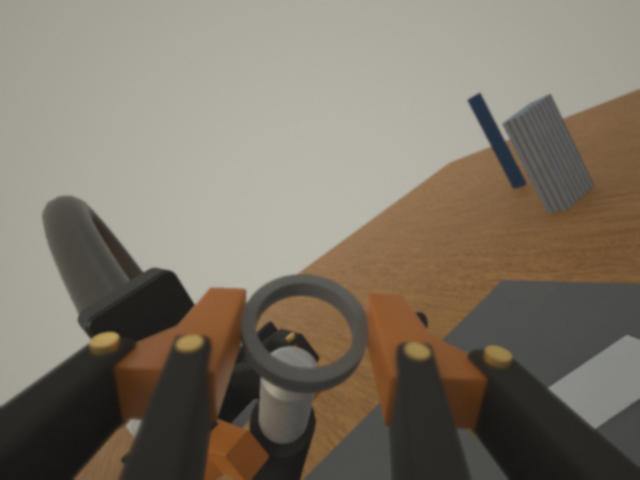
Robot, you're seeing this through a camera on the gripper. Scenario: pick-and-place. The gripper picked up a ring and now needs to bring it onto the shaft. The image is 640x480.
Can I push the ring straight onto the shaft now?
Yes. It's lined up and straight, so push it straight on.
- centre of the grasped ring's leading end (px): (304, 334)
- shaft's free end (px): (290, 368)
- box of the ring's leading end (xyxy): [242, 287, 363, 393]
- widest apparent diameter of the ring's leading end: 123 px
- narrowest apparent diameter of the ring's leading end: 106 px
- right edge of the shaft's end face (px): (312, 372)
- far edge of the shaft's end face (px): (294, 349)
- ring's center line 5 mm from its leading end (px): (306, 322)
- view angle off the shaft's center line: 28.9°
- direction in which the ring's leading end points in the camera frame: [-0.13, 0.74, 0.66]
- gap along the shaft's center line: 17 mm
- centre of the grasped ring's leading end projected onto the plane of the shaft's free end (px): (298, 367)
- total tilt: 0.1°
